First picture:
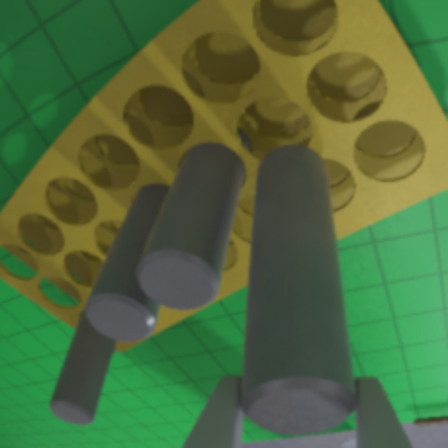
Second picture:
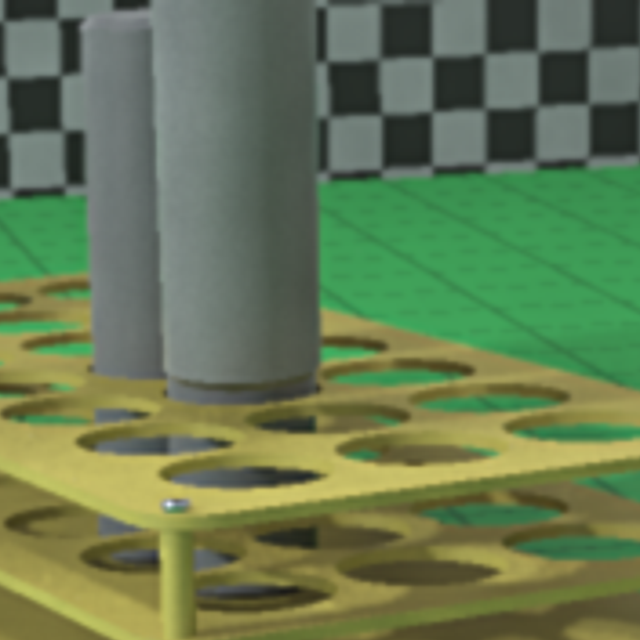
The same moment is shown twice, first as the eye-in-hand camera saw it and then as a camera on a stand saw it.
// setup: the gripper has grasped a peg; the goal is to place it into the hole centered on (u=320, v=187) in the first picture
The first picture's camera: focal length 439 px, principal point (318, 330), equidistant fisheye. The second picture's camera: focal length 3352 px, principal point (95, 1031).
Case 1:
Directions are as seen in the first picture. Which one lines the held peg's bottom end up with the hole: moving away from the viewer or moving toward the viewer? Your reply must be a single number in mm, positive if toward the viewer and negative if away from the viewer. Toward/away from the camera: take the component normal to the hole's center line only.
-12.2
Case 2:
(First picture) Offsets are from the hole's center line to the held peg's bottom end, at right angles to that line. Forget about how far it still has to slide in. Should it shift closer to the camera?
No
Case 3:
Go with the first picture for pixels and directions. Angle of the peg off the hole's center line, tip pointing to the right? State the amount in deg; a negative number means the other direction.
-3
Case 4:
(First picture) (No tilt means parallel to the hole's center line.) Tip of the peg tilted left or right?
Left
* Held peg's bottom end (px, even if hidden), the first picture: (292, 172)
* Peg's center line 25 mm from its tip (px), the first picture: (293, 212)
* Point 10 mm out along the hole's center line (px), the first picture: (321, 201)
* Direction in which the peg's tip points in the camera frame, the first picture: [-0.06, -0.79, 0.61]
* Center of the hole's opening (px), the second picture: (159, 439)
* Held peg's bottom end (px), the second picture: (242, 375)
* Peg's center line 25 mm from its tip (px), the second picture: (239, 223)
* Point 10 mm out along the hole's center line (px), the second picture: (157, 378)
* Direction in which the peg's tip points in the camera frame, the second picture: [0.04, 0.91, 0.41]
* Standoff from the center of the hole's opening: 8.5 mm
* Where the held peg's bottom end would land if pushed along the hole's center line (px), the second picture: (243, 426)
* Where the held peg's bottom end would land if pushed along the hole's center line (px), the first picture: (293, 161)
